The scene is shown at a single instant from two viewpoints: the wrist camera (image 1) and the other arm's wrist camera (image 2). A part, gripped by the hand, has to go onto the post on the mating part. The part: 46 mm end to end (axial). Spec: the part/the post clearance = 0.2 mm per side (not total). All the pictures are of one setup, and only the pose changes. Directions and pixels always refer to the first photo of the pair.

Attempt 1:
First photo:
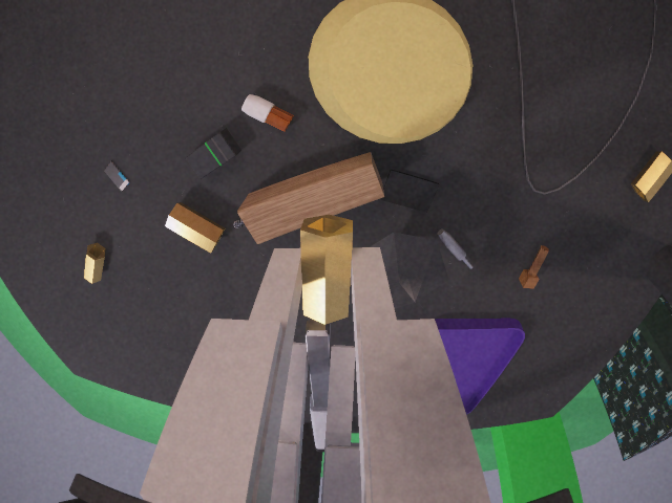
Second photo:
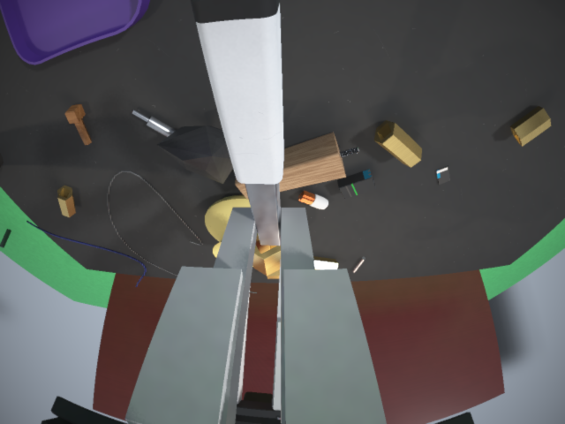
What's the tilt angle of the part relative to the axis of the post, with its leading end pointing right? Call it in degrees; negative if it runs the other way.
-2.2

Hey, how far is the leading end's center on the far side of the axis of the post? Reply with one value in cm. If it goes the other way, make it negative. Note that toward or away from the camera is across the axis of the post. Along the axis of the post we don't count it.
0.1

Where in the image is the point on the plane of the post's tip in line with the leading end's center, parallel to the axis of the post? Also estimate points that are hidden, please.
(327, 323)

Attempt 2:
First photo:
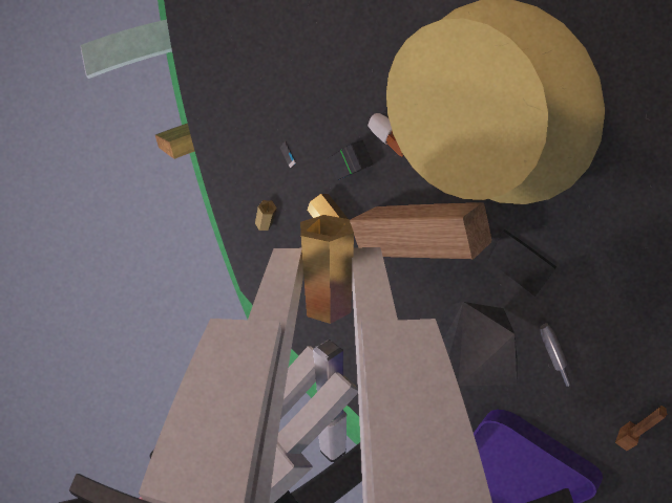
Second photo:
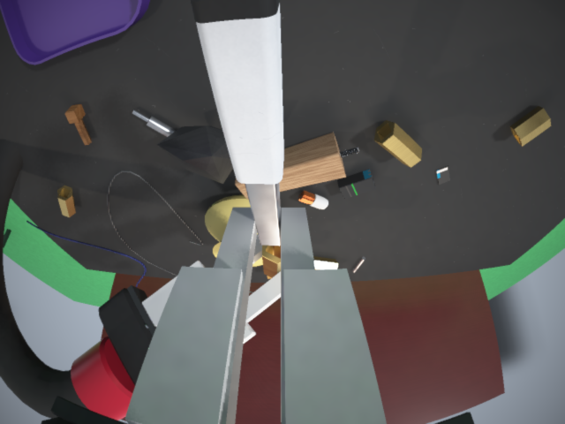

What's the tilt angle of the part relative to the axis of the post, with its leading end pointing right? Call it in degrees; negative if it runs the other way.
-0.7

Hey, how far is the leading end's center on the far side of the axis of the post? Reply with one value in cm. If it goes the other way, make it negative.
0.4

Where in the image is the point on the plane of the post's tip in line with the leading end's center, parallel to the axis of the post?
(329, 342)

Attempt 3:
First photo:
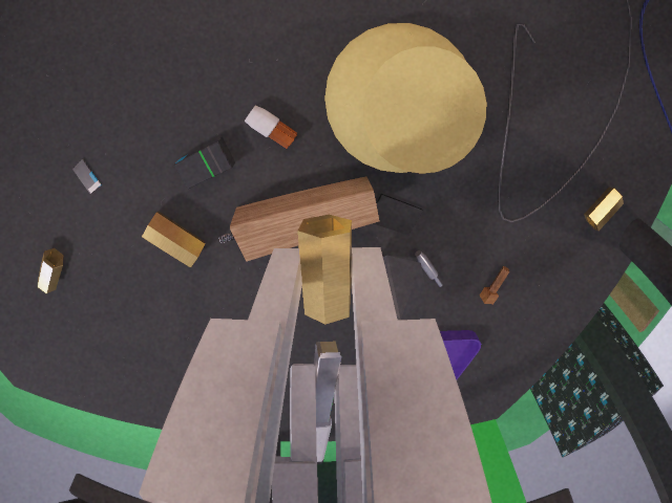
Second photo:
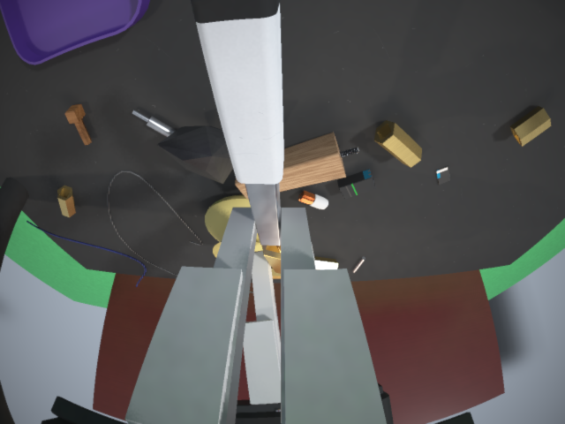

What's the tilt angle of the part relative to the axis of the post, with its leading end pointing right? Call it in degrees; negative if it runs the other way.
7.6

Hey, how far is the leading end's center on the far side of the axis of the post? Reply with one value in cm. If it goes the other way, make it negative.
0.4

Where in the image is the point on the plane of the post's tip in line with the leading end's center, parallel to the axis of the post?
(323, 340)

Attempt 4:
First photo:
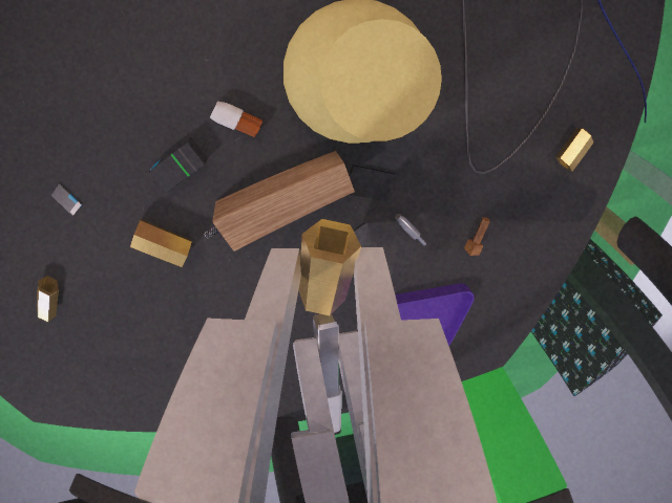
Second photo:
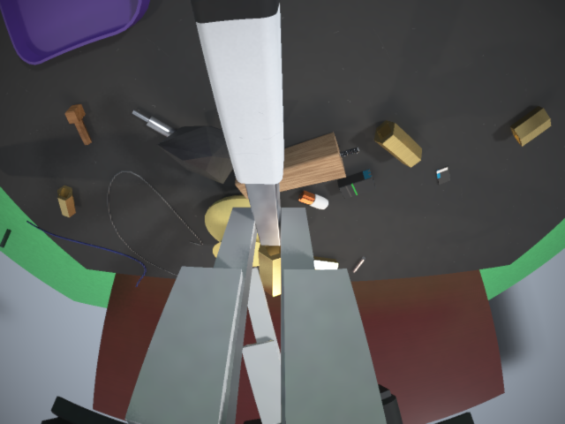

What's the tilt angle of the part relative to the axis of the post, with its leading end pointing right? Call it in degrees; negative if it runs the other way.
-6.3

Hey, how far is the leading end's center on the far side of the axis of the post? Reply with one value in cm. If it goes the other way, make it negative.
0.0

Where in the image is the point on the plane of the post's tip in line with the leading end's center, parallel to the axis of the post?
(322, 318)

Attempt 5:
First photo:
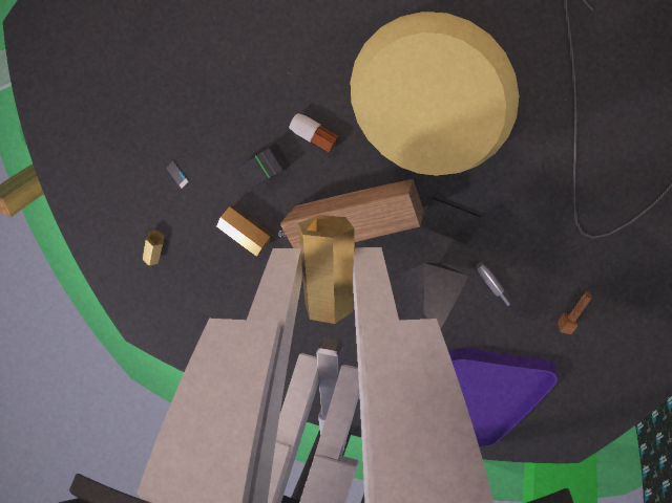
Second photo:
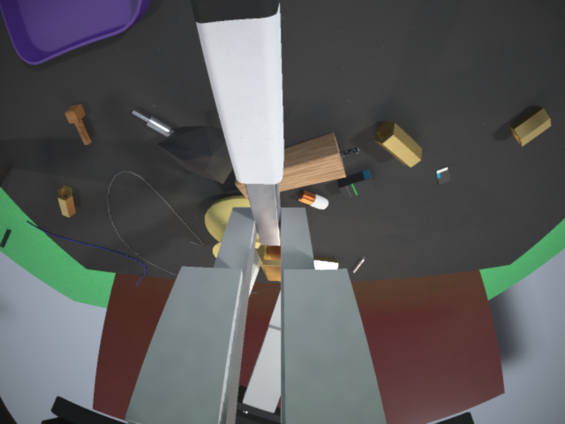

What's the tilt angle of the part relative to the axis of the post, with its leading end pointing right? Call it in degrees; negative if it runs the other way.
0.1

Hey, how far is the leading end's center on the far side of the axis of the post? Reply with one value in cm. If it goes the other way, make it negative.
0.0

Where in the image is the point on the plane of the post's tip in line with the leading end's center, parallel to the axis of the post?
(329, 344)
